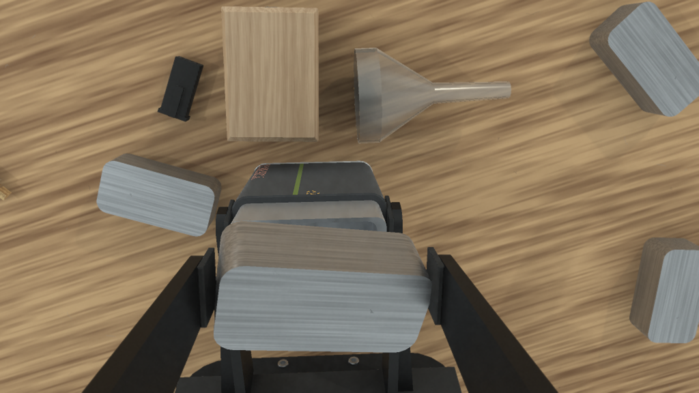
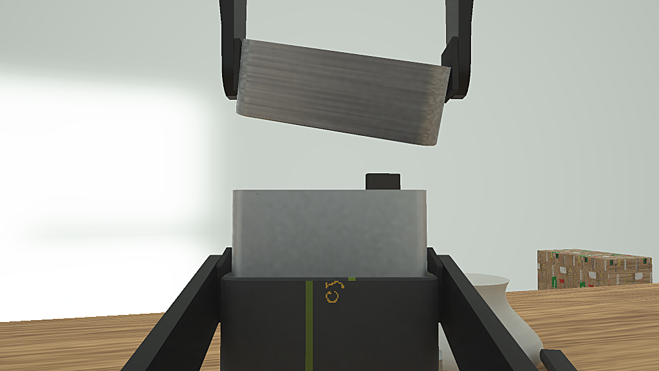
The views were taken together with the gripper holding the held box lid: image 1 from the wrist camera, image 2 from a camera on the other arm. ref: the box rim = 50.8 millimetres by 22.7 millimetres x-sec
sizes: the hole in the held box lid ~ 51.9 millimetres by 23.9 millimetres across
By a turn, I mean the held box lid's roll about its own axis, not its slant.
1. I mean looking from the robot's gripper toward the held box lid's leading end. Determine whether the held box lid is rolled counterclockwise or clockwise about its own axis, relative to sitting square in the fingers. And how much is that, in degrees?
clockwise, 10.6 deg

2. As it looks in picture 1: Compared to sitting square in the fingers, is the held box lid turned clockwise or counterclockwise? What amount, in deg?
clockwise, 10.6 deg

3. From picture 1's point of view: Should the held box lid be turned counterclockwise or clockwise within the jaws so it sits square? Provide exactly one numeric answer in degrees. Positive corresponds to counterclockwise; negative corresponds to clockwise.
10.6
